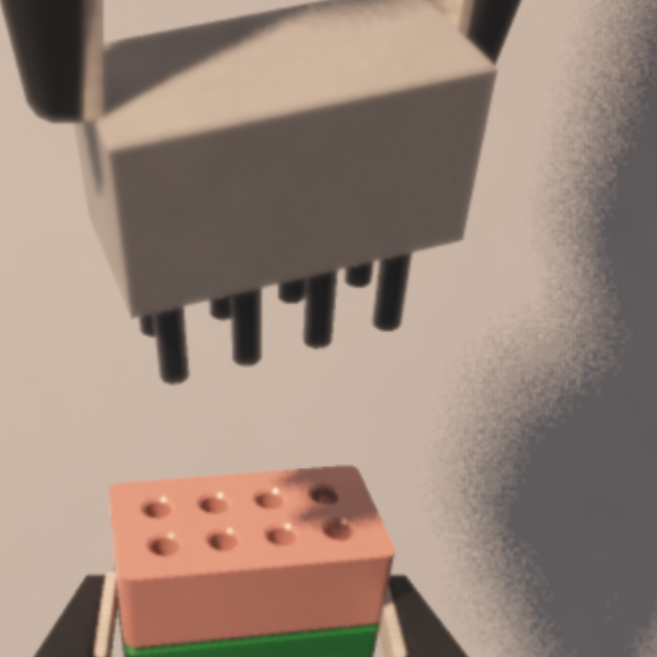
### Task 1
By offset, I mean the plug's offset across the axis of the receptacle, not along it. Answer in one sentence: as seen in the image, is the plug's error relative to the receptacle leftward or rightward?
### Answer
Its error is rightward.
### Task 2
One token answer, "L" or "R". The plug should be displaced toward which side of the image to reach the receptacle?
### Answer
L
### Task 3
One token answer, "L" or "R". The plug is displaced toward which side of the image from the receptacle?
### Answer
R
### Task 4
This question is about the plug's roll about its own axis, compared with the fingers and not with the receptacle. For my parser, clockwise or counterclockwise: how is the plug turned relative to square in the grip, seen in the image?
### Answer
clockwise
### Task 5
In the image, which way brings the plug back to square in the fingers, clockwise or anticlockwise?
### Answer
anticlockwise
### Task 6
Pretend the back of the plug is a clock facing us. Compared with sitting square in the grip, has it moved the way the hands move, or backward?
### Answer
It has moved the way the hands move, 8°.
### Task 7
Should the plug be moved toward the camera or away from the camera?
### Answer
away from the camera
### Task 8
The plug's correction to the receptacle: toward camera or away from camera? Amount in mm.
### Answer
Away from camera, 7 mm.
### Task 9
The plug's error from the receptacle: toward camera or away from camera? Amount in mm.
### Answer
Toward camera, 7 mm.
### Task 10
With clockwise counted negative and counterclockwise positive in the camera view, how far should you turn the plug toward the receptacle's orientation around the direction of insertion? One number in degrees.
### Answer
-8°
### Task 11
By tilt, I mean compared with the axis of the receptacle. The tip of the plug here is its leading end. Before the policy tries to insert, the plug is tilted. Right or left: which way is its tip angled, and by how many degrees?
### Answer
Right, 3 degrees
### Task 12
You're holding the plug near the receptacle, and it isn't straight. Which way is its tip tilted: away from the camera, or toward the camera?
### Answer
away
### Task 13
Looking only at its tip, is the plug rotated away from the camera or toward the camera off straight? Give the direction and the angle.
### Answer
Away from the camera, 12°
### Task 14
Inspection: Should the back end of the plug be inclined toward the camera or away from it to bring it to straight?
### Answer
The back end should be inclined 12° away from the camera.
